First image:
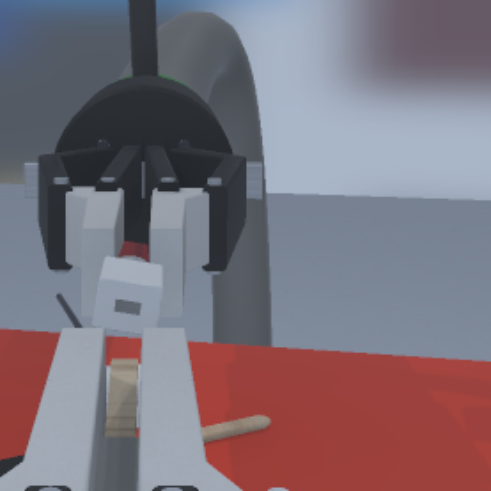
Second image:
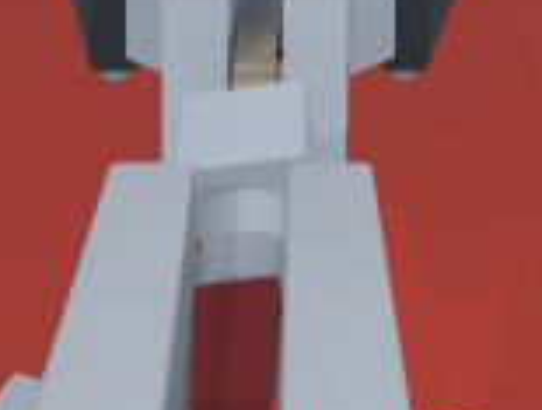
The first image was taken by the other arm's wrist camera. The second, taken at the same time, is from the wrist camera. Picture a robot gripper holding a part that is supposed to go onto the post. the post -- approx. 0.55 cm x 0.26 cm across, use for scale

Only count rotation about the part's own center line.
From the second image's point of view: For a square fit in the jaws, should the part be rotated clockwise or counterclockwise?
Clockwise
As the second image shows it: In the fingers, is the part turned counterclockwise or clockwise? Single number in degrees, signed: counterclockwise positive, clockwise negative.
8.9
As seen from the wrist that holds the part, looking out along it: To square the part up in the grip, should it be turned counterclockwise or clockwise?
Clockwise
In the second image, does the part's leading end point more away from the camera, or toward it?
Away
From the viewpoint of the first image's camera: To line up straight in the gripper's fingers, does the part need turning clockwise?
No
